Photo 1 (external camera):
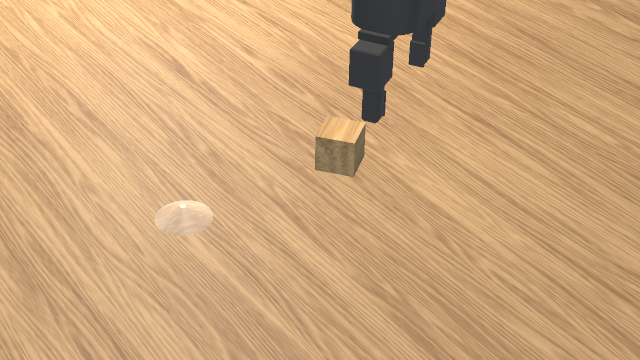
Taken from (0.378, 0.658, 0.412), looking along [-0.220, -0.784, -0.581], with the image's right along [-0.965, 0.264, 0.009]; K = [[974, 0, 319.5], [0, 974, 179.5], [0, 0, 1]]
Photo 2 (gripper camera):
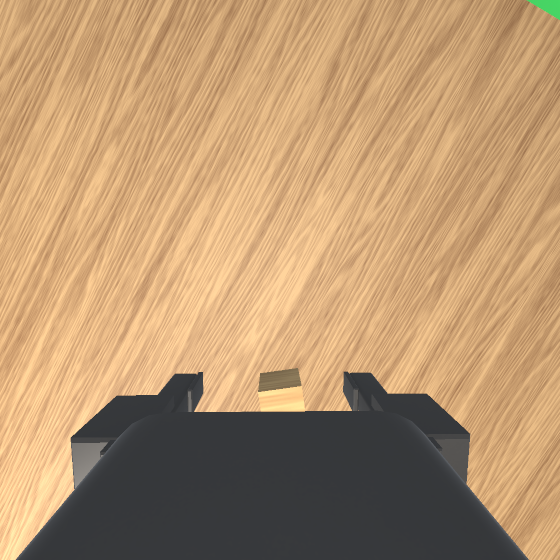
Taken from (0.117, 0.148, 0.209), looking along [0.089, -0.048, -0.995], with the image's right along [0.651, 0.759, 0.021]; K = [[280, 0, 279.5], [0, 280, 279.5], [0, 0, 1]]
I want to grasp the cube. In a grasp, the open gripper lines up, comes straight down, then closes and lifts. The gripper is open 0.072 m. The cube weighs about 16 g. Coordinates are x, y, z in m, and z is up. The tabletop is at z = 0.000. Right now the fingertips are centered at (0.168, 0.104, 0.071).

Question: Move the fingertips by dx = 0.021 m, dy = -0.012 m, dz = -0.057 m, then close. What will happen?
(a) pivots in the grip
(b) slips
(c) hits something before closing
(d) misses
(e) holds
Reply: e
